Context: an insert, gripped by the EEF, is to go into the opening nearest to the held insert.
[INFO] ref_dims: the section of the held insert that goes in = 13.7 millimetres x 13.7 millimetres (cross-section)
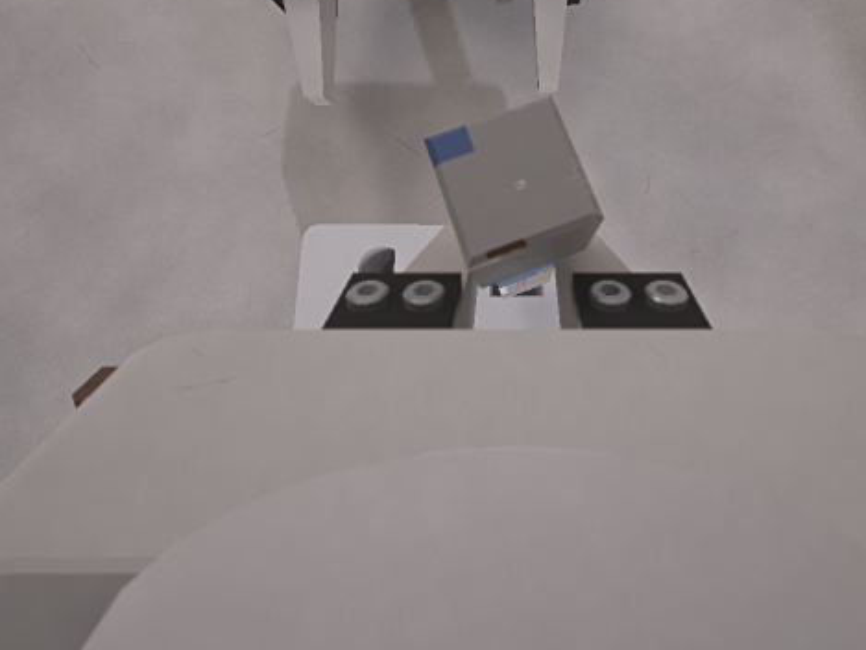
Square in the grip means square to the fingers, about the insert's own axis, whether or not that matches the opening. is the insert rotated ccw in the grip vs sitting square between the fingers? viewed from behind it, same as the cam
yes
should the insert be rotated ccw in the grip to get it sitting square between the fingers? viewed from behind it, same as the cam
no
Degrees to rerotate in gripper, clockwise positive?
+20°
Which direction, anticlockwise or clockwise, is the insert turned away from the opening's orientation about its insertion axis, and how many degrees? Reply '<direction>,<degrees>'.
anticlockwise,20
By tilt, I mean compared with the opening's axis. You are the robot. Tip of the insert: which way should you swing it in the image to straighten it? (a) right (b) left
b
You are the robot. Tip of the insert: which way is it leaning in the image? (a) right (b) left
a
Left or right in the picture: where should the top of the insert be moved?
Right
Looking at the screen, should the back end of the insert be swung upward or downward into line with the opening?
downward
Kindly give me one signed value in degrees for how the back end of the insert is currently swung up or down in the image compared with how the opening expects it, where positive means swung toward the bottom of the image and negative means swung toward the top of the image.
-4°
